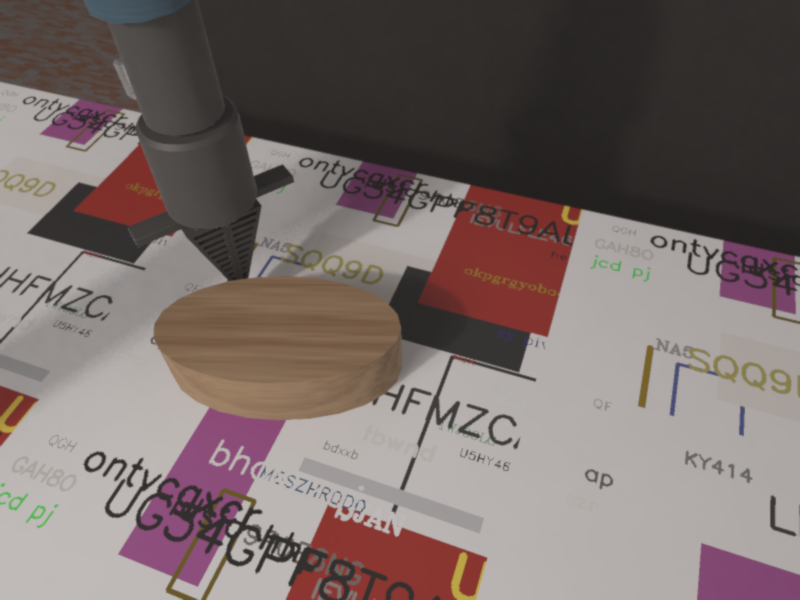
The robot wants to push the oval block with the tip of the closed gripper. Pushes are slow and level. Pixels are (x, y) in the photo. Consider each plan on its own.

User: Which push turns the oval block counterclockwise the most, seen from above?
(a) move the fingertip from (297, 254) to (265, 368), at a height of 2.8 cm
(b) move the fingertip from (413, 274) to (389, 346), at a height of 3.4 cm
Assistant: (a)

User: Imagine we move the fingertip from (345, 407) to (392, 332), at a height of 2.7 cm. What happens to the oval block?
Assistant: It slides, and turns counterclockwise by about 25° (seen from above).

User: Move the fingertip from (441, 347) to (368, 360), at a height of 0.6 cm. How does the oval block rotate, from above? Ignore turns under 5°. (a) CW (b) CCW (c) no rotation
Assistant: c

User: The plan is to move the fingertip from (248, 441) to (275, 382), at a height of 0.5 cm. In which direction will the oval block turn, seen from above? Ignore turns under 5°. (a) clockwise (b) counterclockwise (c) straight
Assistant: c
